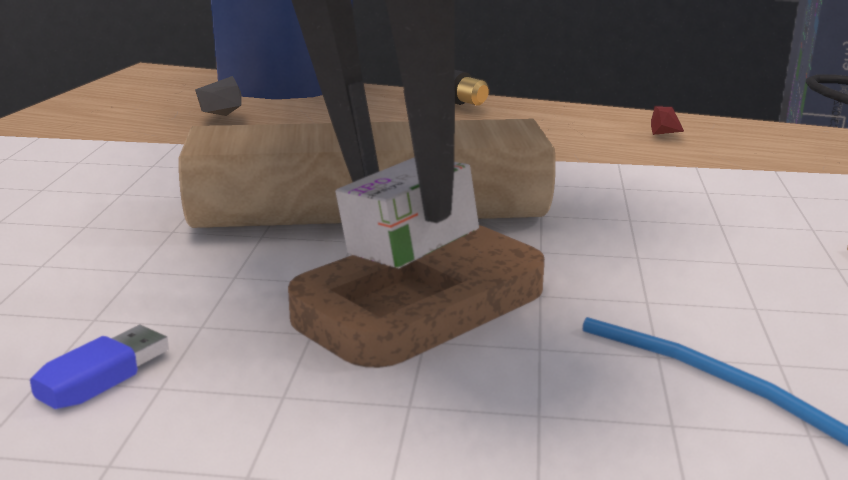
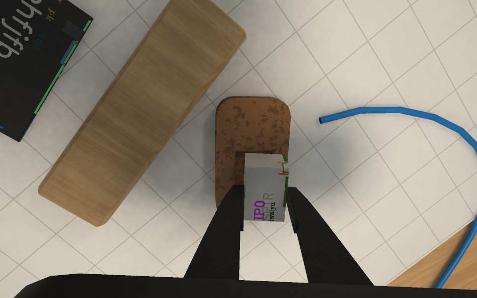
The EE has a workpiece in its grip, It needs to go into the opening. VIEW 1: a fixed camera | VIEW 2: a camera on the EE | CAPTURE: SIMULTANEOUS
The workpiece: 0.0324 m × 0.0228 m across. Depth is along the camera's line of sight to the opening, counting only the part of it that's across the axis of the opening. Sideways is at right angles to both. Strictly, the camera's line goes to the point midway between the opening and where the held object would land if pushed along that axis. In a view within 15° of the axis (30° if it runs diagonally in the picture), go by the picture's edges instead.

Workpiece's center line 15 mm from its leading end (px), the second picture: (264, 190)
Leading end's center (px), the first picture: (414, 241)
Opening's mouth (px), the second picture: (253, 177)
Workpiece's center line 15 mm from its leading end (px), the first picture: (405, 194)
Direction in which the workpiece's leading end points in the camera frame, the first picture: [0.16, 0.92, 0.36]
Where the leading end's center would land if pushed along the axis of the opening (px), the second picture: (258, 171)
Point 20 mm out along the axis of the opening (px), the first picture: (396, 220)
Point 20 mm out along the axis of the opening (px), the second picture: (259, 189)
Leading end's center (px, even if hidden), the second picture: (263, 178)
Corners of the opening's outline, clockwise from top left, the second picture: (235, 151), (273, 151), (270, 200), (234, 201)
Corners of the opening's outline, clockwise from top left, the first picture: (328, 285), (411, 253), (464, 278), (380, 313)
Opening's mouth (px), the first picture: (397, 281)
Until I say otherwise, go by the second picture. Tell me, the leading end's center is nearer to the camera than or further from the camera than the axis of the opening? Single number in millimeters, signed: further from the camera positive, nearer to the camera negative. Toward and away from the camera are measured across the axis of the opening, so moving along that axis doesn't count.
-1.6
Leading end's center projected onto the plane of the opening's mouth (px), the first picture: (413, 281)
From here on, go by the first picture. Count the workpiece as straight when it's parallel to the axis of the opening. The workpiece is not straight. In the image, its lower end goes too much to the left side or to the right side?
right
